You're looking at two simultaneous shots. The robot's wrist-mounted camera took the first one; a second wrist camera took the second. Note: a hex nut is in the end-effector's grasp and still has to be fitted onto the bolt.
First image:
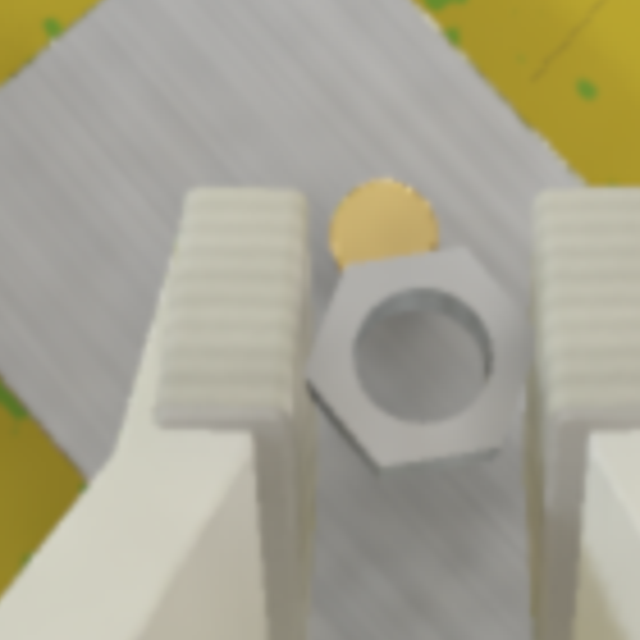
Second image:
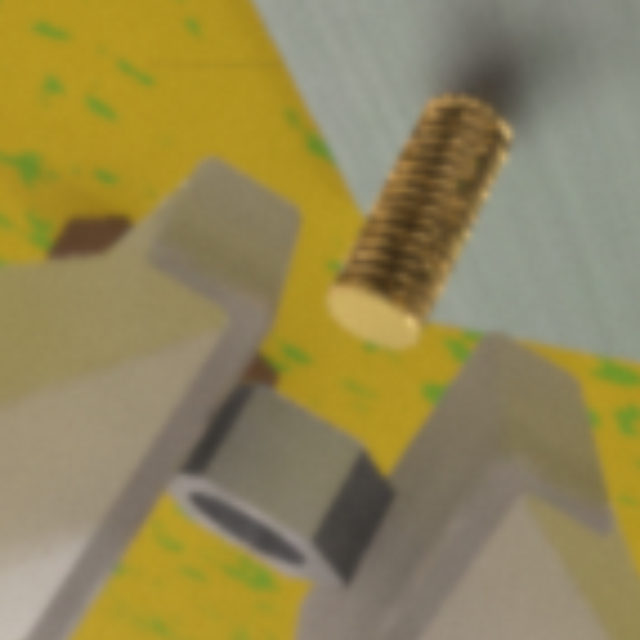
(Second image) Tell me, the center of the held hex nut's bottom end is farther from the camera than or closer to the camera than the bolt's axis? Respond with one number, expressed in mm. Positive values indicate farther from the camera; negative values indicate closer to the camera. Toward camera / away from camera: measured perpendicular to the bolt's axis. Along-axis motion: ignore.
-11

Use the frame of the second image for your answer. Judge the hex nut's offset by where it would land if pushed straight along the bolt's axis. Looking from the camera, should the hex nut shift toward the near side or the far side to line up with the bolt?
Far side

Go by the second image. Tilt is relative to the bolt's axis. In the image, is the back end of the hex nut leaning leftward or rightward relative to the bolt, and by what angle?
Leftward, 3°

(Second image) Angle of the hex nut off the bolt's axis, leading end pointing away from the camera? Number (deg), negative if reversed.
-7

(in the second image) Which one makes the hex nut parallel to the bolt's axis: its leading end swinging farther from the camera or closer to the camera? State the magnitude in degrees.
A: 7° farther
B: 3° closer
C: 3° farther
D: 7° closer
A
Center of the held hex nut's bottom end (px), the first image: (418, 374)
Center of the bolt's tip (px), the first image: (383, 232)
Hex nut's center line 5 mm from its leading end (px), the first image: (421, 360)
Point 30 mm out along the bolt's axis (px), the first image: (374, 173)
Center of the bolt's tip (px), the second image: (371, 319)
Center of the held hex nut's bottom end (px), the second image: (301, 436)
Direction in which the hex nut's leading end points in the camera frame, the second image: [0.47, -0.77, 0.44]
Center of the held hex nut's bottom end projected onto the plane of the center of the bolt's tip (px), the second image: (395, 251)
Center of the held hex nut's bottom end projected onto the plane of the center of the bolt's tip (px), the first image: (418, 383)
